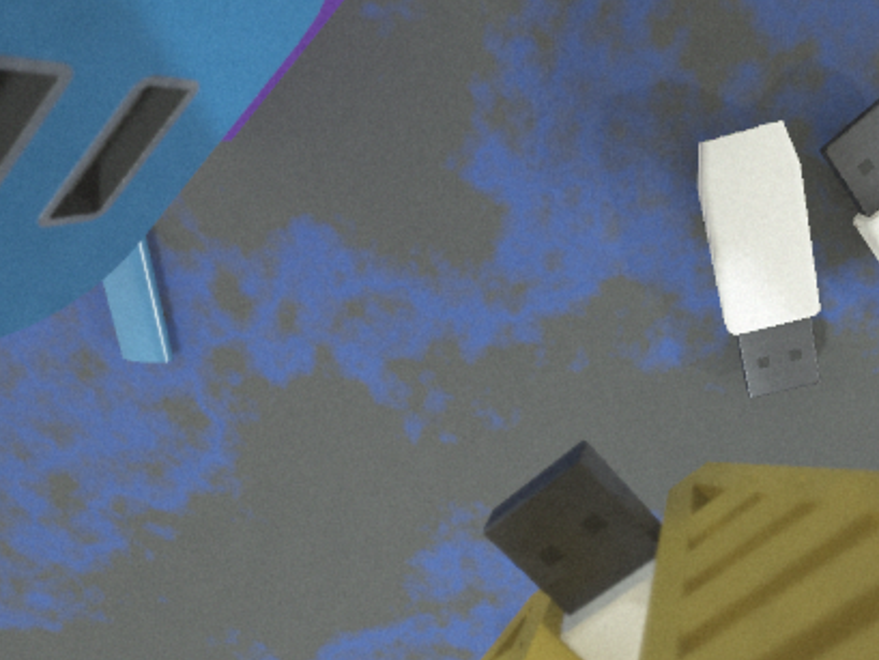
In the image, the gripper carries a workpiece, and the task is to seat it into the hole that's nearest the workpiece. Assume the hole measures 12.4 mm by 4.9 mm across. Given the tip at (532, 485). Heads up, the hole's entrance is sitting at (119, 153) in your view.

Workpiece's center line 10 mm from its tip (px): (604, 559)
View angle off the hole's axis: 68.4°
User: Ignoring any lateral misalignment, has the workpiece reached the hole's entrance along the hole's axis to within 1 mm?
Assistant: No
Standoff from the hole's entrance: 38 mm
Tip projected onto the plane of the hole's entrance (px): (168, 130)
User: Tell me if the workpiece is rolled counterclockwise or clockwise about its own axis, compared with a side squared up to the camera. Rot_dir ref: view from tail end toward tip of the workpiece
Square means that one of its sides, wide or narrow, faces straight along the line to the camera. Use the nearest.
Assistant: Counterclockwise
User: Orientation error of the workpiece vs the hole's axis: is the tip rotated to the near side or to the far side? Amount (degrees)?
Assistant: 0.8° to the far side
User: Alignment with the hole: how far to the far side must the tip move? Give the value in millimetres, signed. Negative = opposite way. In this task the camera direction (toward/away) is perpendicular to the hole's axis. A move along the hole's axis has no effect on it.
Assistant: -2
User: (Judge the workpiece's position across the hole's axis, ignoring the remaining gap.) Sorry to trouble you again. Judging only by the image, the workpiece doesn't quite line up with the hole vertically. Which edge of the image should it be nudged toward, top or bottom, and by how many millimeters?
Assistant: Bottom, 4 mm
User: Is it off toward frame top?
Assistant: Yes
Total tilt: 1.8°
